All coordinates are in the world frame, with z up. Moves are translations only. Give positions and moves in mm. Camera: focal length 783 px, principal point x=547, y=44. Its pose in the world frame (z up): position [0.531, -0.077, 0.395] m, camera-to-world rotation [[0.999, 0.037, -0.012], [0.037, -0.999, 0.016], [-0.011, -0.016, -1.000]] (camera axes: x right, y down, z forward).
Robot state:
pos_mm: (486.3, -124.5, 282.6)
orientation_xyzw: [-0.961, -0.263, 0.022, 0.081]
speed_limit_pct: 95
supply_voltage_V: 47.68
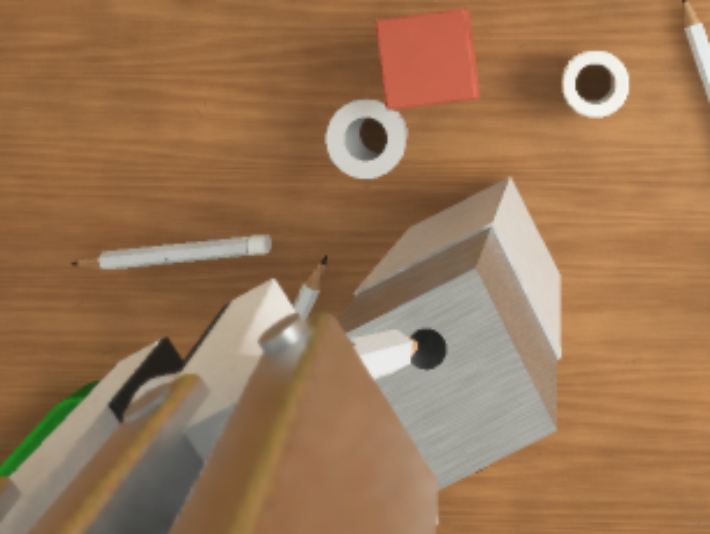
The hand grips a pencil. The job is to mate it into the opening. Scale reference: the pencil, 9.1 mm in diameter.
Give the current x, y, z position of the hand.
(486.3, -124.5, 282.6)

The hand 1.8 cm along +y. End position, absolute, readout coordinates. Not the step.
(486.3, -106.5, 282.6)
